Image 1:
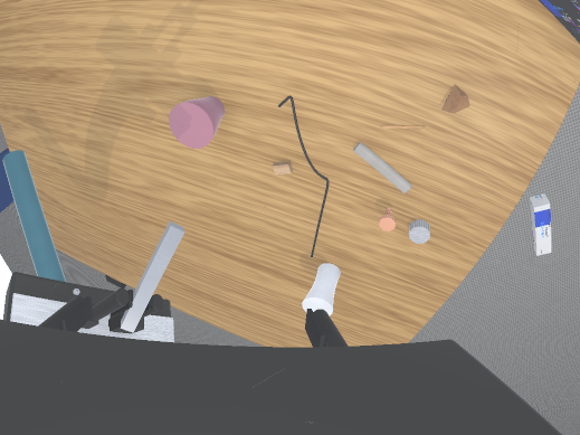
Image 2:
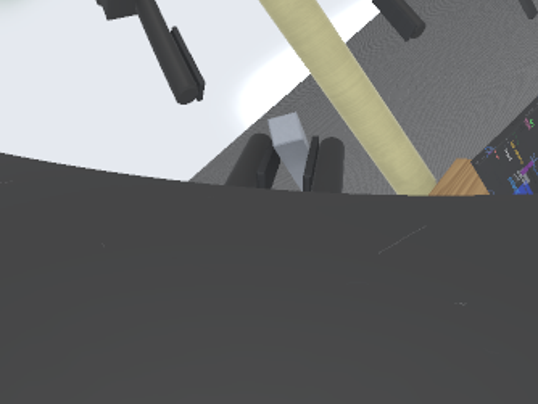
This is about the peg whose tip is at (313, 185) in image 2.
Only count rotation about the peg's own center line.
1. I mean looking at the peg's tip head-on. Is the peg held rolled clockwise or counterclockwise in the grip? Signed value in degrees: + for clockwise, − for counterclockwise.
+18
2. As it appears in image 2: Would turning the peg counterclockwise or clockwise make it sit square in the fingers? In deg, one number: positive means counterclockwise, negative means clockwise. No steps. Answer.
-18
